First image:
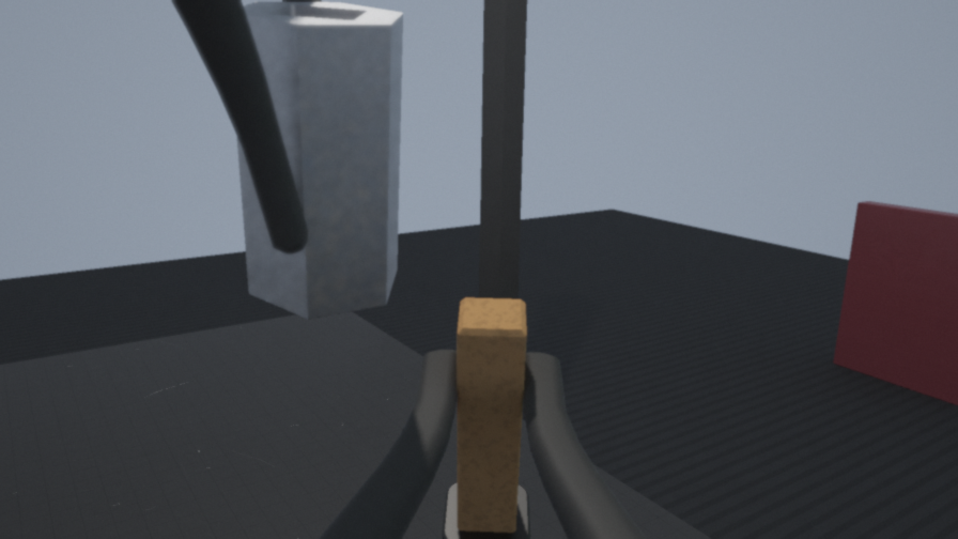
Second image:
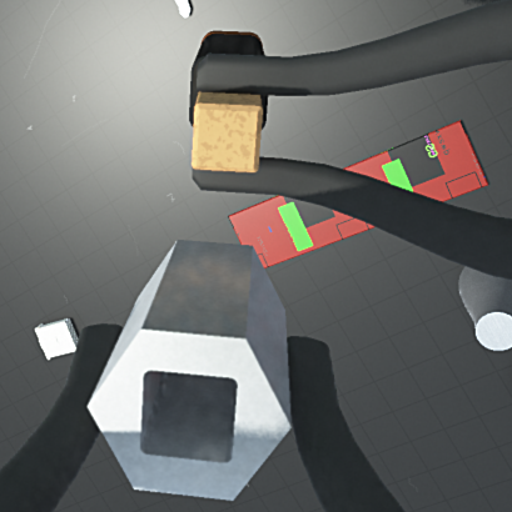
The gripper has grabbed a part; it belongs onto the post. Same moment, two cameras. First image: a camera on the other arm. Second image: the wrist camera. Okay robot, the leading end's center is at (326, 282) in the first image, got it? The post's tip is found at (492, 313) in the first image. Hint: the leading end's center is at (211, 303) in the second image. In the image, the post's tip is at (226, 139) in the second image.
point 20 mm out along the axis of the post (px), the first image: (495, 216)
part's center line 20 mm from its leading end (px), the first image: (324, 181)
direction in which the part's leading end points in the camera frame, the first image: [-0.07, 0.89, 0.44]
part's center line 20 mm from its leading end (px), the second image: (203, 341)
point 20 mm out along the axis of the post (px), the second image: (225, 163)
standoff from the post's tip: 5 mm
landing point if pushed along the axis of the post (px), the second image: (211, 293)
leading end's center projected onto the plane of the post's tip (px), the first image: (328, 305)
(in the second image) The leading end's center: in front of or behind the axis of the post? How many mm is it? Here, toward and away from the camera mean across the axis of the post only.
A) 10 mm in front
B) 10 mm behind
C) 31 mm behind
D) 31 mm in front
C
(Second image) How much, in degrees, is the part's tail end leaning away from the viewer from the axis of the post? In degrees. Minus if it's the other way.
-3
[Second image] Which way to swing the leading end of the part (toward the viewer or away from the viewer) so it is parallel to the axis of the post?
toward
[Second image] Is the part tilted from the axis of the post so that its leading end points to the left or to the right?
right
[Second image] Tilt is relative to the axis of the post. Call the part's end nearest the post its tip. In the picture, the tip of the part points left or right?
right
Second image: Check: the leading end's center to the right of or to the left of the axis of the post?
left
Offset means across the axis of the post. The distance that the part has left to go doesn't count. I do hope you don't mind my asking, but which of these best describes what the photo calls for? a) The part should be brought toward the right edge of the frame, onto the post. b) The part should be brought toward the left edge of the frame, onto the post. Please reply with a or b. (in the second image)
a
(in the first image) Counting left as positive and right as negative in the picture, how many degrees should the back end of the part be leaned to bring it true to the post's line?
3°
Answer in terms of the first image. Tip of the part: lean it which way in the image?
Right
